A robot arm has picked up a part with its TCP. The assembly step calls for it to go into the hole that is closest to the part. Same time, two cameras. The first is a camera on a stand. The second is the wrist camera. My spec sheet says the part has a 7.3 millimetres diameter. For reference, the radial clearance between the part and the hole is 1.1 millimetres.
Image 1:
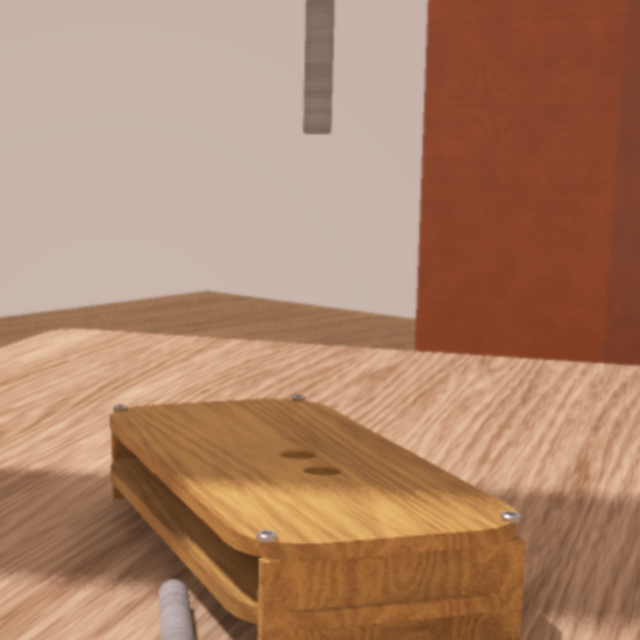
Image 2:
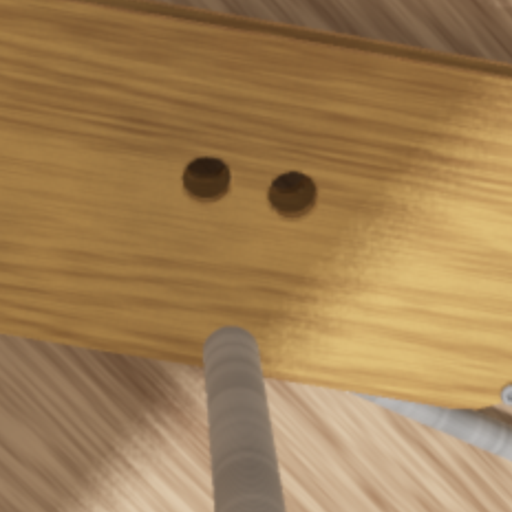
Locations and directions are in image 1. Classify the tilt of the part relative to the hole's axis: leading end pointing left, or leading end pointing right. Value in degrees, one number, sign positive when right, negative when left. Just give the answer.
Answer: 0
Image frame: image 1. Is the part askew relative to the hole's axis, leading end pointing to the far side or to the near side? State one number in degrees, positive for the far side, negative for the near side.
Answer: 0
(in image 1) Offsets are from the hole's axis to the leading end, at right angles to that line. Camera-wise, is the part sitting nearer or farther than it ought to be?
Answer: farther
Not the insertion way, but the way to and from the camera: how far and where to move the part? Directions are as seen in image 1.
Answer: 1.6 mm closer to the camera
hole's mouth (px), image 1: (298, 454)
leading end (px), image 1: (317, 134)
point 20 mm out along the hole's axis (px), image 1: (300, 380)
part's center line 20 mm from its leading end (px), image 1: (319, 54)
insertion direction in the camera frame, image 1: [0.00, 0.98, 0.19]
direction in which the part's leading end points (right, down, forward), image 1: [0.00, 0.98, 0.19]
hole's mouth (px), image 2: (206, 181)
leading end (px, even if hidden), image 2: (230, 350)
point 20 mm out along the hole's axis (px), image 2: (210, 214)
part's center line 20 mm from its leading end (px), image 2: (239, 424)
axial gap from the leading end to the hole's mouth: 84.4 mm
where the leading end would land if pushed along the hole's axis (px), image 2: (208, 164)
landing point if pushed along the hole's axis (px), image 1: (309, 452)
